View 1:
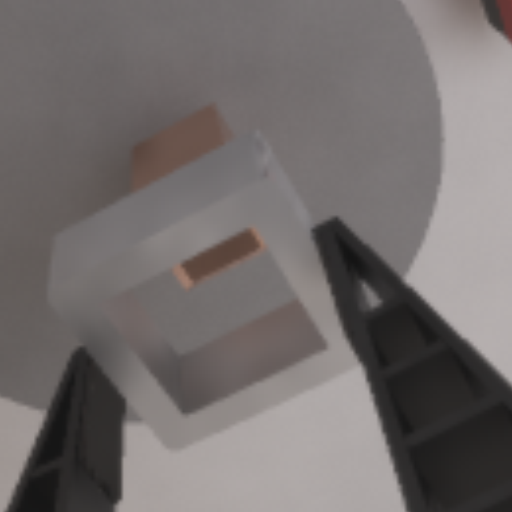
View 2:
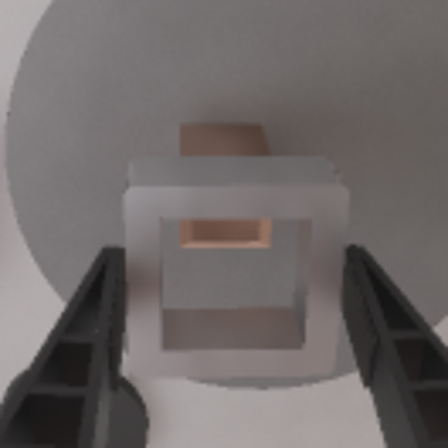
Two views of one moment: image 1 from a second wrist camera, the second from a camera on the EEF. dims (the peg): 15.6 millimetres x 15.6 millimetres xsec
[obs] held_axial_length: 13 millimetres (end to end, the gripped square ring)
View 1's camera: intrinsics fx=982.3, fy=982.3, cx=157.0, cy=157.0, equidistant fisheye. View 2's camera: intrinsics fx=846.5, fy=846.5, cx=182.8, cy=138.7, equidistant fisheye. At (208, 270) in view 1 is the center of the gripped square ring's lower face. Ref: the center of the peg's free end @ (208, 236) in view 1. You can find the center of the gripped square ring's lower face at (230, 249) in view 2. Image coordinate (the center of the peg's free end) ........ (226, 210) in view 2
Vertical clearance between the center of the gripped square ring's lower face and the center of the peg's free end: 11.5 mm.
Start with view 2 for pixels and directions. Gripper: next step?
It's lined up and straight, so slide it straight on.
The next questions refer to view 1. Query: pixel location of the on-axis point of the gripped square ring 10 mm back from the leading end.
(215, 314)
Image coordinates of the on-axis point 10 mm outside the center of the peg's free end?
(214, 274)
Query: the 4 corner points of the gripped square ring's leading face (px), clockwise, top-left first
(48, 237), (257, 125), (358, 299), (166, 393)
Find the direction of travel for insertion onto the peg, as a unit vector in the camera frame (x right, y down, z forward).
[-0.04, -0.44, 0.90]
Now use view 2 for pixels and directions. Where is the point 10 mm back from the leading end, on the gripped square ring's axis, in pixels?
(234, 278)
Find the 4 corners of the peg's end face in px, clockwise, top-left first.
(191, 177), (262, 177), (259, 241), (191, 242)
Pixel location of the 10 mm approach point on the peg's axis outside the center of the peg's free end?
(229, 234)
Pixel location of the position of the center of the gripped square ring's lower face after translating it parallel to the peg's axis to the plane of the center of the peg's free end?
(226, 220)
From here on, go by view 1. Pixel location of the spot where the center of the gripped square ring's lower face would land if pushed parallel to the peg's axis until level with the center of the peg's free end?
(201, 227)
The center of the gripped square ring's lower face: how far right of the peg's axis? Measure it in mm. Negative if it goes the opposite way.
-0.7
